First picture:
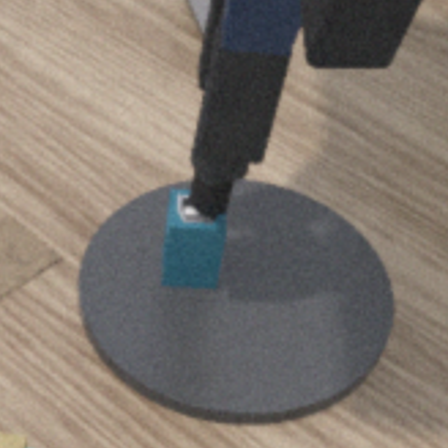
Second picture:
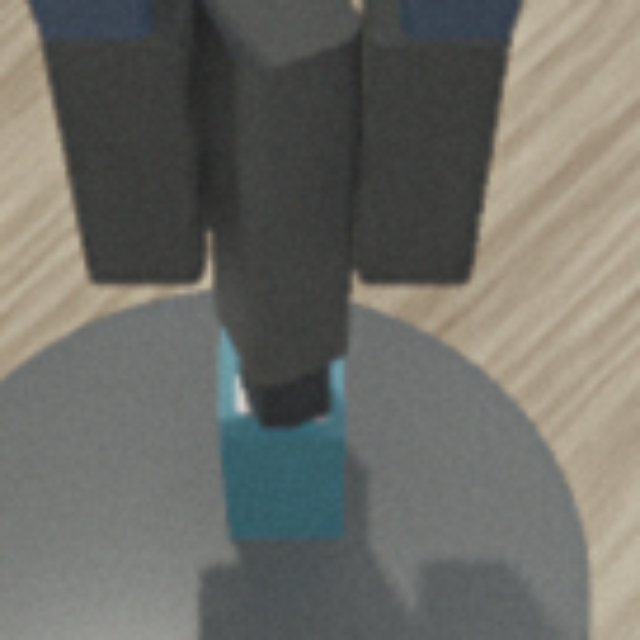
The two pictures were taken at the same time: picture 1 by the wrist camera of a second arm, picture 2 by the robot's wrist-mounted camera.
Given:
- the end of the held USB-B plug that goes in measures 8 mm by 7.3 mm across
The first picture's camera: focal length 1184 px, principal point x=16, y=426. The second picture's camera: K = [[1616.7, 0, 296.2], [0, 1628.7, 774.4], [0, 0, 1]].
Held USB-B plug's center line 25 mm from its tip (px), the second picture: x=280, y=244

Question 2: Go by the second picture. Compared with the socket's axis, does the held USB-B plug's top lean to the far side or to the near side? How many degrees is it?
Near side, 2.7°

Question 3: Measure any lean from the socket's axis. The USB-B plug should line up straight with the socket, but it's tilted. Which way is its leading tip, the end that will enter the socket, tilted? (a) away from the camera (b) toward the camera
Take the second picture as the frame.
a
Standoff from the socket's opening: 1.1 mm
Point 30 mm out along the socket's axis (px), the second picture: x=274, y=179
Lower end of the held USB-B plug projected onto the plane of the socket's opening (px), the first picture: x=208, y=209
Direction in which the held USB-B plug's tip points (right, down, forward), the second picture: [0.00, 0.31, 0.95]

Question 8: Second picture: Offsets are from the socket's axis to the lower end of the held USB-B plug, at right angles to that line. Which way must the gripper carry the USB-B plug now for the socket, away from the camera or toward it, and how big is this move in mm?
Away from the camera, 2.5 mm.

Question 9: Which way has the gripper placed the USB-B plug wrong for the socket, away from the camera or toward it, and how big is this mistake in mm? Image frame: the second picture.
Toward the camera, 2.5 mm.
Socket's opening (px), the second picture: x=281, y=381
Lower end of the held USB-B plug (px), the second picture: x=282, y=396
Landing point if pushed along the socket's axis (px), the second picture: x=282, y=401

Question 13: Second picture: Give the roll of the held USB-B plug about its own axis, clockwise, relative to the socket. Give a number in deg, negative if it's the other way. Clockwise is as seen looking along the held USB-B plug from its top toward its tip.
-24.5

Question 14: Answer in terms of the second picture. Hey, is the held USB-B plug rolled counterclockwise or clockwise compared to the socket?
Counterclockwise
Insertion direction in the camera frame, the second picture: [0.01, 0.36, 0.93]
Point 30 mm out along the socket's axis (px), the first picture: x=214, y=110

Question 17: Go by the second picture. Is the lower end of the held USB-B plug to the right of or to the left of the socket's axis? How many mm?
0.0 mm
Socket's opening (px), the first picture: x=198, y=209
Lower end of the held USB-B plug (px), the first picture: x=209, y=206
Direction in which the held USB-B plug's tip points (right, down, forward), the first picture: [-0.04, 0.59, 0.81]
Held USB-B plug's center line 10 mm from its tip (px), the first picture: x=216, y=174
